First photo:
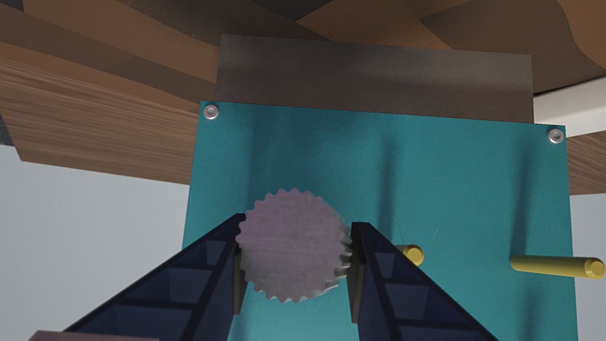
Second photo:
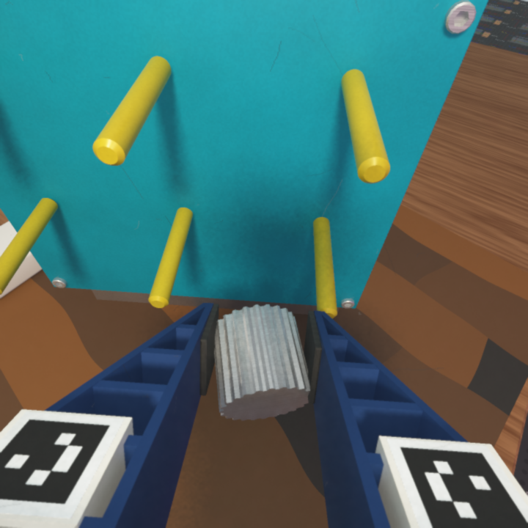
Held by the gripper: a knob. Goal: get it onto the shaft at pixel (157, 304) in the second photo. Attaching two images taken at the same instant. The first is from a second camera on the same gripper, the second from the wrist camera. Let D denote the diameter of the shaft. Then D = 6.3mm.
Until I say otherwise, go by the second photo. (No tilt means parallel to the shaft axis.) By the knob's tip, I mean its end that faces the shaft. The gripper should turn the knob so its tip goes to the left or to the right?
So the tip goes to the right.
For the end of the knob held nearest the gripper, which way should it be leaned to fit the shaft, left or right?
left
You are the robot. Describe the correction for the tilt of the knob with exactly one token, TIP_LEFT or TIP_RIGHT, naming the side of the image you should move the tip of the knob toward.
TIP_RIGHT
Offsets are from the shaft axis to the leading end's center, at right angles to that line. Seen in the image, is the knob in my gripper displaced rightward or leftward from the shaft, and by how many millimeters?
Rightward, 30.4 mm
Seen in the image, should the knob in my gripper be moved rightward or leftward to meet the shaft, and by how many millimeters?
Leftward, 30.4 mm
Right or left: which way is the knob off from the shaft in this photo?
It's off to the right.
